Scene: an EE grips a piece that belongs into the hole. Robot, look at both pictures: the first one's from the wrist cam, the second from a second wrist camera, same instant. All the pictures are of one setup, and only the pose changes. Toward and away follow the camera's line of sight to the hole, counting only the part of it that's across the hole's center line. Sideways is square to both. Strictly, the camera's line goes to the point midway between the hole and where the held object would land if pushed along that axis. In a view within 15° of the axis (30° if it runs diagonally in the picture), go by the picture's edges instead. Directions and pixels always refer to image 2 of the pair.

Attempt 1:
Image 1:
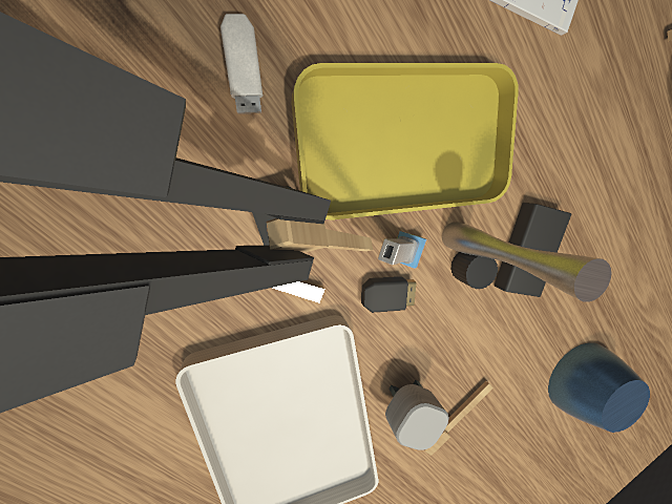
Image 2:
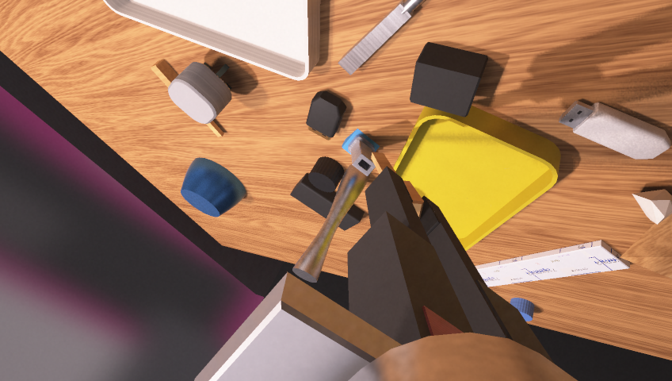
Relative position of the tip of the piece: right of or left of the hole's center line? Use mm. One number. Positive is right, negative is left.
9.5
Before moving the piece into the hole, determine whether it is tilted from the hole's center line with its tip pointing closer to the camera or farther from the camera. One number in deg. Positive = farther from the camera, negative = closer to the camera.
-1
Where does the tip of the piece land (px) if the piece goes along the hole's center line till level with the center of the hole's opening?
(376, 153)
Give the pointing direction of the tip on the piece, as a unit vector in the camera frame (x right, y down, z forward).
[-0.07, -0.38, 0.92]
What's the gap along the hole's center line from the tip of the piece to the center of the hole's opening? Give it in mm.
5.7 mm

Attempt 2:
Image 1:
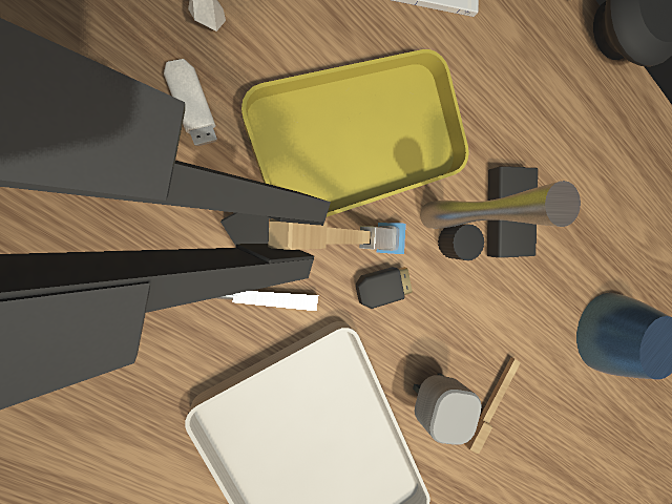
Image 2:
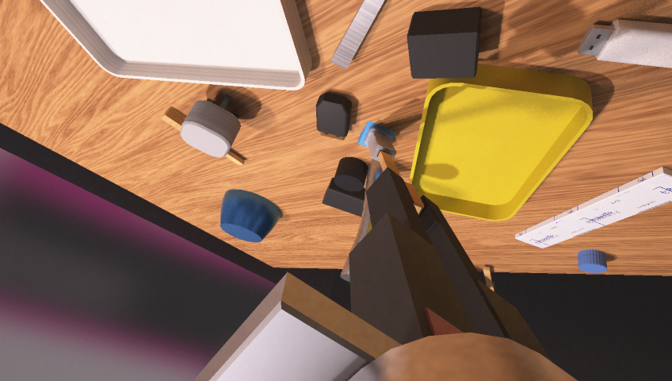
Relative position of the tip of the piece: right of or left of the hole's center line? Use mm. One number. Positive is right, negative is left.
0.1
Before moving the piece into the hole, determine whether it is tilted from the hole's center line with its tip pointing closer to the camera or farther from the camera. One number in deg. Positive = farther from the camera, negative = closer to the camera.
0
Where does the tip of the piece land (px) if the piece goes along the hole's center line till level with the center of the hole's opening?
(384, 155)
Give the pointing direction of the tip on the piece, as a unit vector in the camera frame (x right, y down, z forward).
[0.00, -0.38, 0.92]
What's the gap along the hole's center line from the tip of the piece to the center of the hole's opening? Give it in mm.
0.6 mm
